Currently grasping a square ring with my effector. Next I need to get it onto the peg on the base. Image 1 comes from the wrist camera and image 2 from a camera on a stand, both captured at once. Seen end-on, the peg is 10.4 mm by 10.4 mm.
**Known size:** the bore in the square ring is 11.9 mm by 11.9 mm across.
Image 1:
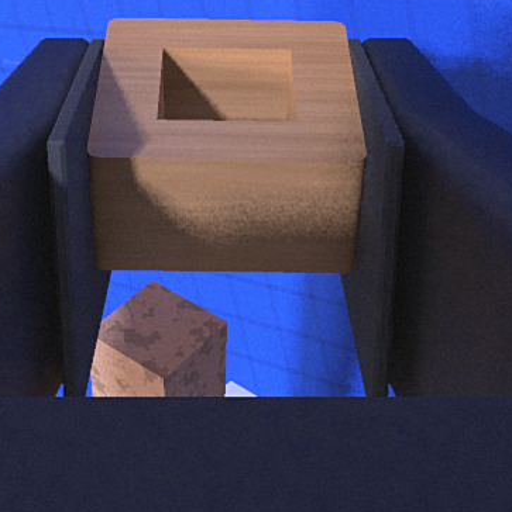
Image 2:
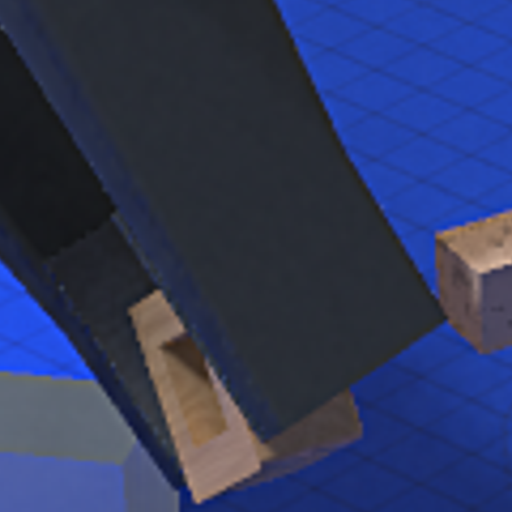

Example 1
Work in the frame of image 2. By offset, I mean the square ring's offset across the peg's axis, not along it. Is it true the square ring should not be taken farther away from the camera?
Yes
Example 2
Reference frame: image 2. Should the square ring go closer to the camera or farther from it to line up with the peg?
Closer
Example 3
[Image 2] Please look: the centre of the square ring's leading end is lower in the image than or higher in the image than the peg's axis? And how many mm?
lower, 1.2 mm
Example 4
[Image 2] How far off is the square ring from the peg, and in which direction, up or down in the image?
1.2 mm down
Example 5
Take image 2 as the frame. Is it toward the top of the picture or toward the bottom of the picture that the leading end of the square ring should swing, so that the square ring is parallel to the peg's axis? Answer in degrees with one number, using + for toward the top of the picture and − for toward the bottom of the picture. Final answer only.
0
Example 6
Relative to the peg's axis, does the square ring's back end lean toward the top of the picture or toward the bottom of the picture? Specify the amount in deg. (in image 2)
0°
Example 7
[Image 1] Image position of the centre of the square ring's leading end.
(224, 193)
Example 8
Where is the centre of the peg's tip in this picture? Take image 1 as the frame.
(157, 327)
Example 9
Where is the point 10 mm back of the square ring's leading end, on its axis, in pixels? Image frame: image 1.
(226, 107)
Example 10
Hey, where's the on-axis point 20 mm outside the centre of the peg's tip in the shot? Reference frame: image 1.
(154, 175)
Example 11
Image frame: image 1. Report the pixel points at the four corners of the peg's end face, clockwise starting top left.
(87, 332), (152, 280), (227, 321), (163, 379)
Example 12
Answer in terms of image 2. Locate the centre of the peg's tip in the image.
(458, 294)
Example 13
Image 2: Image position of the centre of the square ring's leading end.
(298, 355)
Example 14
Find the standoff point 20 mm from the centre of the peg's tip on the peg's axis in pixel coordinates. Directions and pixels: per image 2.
(295, 345)
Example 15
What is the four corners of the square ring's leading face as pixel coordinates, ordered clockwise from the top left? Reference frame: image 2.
(231, 278), (298, 236), (366, 435), (298, 471)
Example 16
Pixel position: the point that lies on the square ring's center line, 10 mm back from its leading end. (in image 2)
(215, 381)
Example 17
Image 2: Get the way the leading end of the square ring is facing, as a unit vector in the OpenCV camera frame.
[0.83, -0.25, 0.50]
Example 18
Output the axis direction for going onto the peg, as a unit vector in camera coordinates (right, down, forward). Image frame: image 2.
[0.83, -0.25, 0.50]
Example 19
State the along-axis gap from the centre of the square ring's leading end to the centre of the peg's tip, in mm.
17.5 mm
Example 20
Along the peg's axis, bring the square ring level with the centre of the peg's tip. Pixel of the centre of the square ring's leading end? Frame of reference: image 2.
(439, 311)
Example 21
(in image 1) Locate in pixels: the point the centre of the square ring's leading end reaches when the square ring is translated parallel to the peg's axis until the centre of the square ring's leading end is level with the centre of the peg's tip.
(221, 323)
